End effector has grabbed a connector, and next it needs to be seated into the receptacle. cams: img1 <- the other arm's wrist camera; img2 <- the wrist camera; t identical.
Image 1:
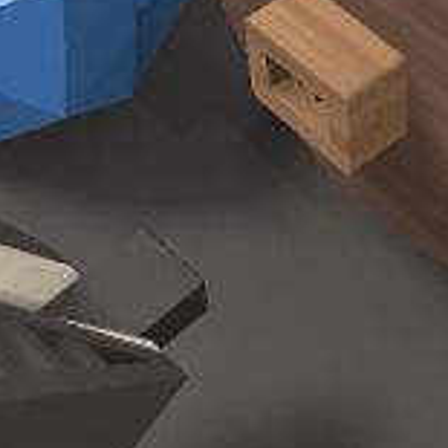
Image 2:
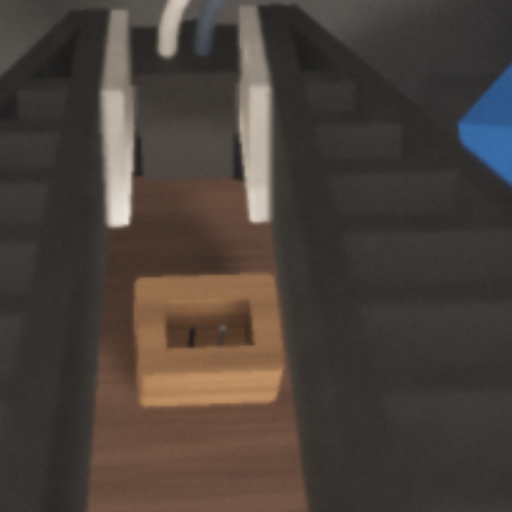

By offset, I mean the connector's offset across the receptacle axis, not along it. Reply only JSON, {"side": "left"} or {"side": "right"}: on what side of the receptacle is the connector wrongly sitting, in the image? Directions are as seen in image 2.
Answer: {"side": "left"}
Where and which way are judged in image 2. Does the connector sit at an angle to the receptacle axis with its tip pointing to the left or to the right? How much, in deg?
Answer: right, 4°
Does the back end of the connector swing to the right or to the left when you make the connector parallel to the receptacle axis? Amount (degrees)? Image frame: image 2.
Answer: right, 4°
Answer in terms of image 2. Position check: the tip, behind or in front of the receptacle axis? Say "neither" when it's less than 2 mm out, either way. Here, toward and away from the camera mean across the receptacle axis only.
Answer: behind
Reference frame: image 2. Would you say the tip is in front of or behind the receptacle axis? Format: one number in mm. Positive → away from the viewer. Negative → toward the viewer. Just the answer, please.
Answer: 10.8
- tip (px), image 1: (177, 267)
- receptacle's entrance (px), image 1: (297, 96)
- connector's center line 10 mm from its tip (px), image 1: (116, 317)
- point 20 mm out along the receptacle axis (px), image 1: (172, 180)
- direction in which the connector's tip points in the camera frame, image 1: [0.69, -0.55, 0.46]
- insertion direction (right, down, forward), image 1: [0.74, -0.51, 0.44]
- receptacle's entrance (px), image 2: (208, 323)
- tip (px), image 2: (187, 158)
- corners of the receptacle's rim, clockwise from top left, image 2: (163, 300), (249, 297), (254, 345), (166, 348)
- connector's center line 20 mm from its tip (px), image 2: (185, 62)
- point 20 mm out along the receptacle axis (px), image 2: (218, 248)
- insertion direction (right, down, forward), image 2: [-0.05, 0.58, 0.81]
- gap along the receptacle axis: 23.5 mm
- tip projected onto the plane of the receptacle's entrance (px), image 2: (179, 251)
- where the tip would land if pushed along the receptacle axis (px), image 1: (318, 167)
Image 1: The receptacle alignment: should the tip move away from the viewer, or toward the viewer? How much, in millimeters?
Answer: toward, 7.7 mm
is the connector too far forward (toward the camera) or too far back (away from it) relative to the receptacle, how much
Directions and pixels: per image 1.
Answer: too far back, 7.7 mm
